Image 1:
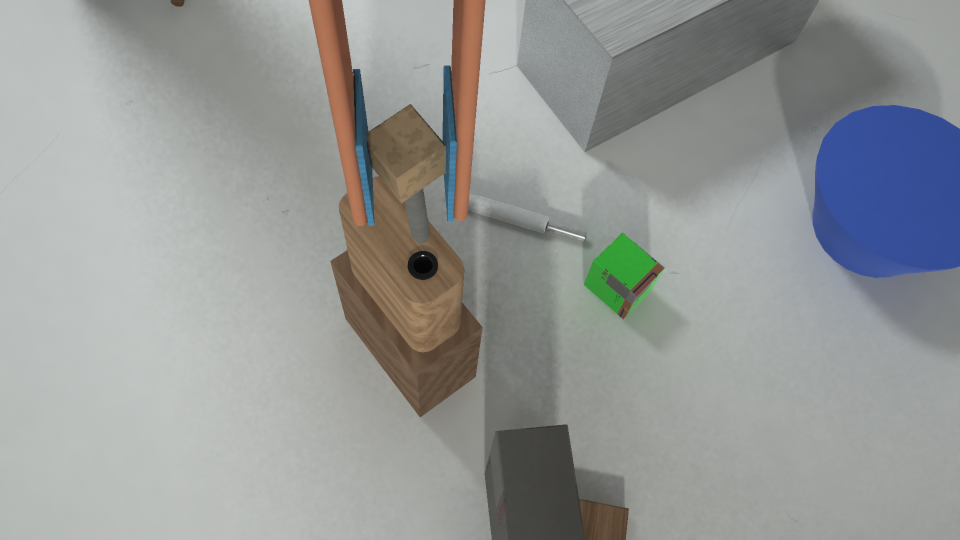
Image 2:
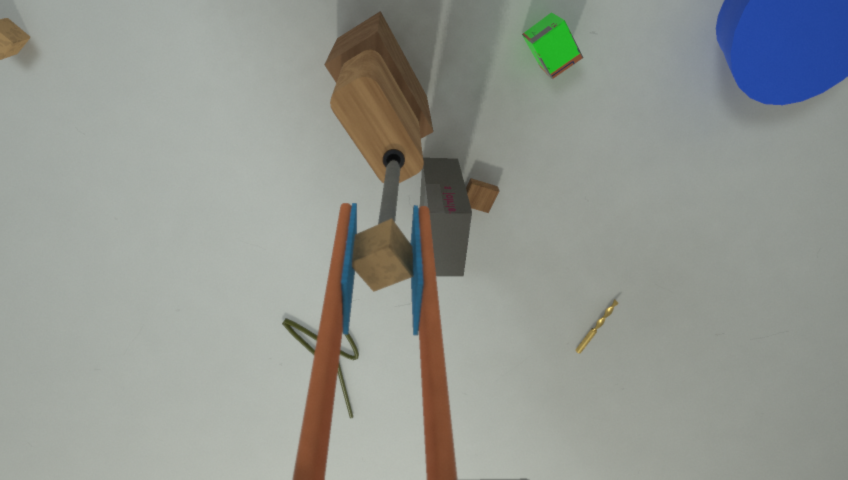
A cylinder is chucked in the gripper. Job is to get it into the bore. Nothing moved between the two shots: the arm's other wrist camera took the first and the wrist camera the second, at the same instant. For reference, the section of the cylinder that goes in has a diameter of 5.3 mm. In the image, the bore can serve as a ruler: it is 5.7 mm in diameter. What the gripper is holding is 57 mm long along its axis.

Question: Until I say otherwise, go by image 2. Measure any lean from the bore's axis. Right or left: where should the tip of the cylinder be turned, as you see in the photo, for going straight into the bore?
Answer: left

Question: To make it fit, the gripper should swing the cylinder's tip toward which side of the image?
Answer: Left

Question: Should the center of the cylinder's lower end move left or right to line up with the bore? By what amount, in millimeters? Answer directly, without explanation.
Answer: 0 mm

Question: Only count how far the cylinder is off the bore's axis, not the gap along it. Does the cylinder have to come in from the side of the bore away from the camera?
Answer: No

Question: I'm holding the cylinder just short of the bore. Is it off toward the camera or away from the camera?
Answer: It's off toward the camera.

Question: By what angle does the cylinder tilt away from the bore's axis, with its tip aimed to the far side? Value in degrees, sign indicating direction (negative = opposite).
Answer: -5

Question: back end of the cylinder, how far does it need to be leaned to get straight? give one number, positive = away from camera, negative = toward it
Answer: -5°

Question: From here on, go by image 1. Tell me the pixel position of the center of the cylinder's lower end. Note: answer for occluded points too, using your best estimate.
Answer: (421, 237)

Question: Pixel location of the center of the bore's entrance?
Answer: (422, 264)

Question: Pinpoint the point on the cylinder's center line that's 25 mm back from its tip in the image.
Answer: (414, 201)

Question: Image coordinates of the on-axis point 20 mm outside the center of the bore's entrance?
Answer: (421, 233)

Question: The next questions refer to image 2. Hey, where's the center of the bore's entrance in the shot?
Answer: (393, 160)

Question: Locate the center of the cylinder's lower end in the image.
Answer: (393, 164)

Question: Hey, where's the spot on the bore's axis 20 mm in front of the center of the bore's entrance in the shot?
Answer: (393, 184)

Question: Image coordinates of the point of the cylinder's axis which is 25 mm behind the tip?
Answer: (389, 203)

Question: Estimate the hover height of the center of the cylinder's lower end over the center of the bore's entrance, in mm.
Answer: 11

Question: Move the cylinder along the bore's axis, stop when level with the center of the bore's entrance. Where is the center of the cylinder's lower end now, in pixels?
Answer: (393, 152)

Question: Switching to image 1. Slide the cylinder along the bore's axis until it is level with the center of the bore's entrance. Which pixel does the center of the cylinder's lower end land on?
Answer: (422, 254)
